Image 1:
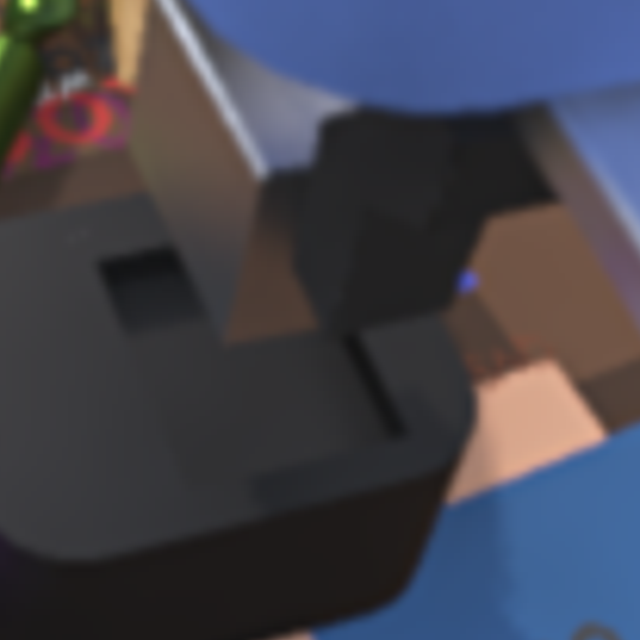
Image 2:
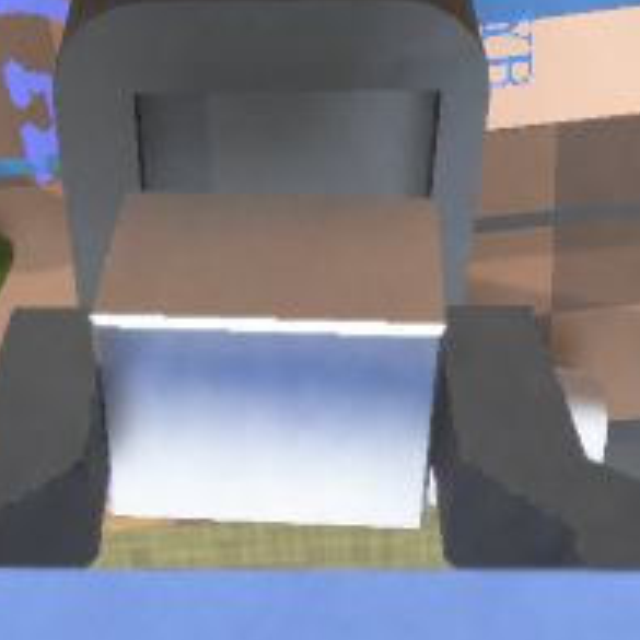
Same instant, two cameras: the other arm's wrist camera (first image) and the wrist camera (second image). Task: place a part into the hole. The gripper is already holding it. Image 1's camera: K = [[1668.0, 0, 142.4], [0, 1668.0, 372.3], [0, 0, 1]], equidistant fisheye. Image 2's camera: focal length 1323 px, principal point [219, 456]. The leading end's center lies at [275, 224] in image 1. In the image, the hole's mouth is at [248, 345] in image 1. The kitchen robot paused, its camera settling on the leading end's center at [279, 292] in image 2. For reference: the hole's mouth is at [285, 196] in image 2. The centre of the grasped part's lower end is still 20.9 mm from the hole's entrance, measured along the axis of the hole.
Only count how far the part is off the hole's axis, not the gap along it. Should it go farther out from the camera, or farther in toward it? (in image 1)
Farther in toward the camera, 1.3 mm.
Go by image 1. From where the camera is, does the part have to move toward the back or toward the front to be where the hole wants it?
front
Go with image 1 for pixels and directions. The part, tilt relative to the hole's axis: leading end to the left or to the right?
left
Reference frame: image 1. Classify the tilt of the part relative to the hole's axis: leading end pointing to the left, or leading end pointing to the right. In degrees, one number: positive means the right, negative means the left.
-1.9
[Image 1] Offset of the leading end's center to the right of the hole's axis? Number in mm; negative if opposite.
0.4
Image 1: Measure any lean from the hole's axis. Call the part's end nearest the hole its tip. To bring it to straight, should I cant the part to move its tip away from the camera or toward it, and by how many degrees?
Tip away from the camera, 4.8°
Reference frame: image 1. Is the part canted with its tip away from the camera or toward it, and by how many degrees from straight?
Tip toward the camera, 4.8°
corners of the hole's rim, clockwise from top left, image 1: [94, 260], [300, 217], [410, 435], [187, 491]
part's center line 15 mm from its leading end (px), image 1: [299, 123]
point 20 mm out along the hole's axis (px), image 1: [269, 237]
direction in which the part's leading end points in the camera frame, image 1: [-0.12, 0.65, 0.75]
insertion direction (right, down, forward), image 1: [-0.07, 0.59, 0.80]
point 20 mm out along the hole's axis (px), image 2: [287, 295]
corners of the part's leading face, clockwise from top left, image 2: [132, 194], [429, 200], [413, 383], [145, 374]
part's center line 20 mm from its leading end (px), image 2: [268, 403]
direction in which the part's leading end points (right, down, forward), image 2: [0.09, -0.64, 0.76]
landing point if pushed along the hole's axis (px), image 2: [278, 189]
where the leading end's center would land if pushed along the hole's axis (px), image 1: [253, 337]
